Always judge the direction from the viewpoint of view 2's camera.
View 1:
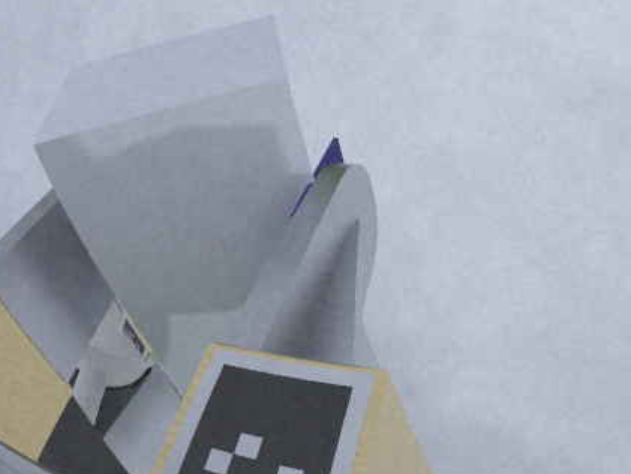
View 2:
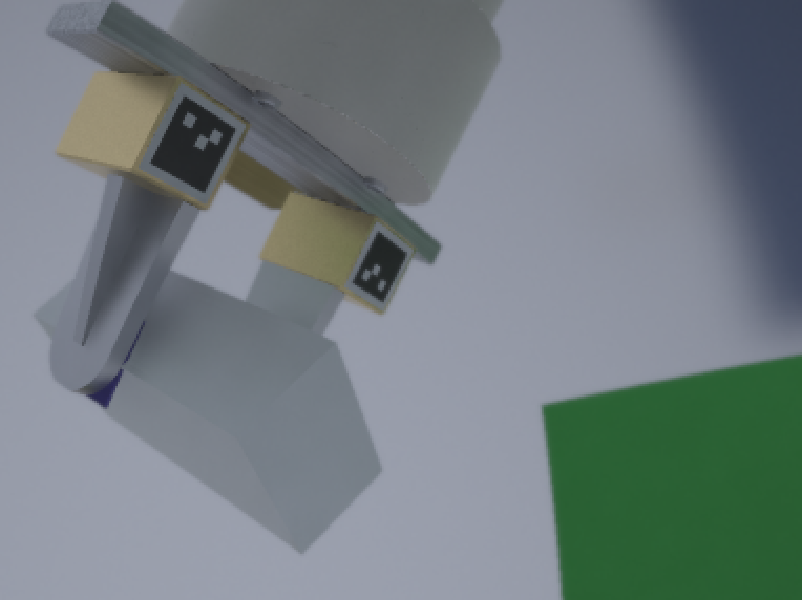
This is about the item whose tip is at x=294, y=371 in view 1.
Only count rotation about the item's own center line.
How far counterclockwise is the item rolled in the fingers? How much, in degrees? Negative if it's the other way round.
-30
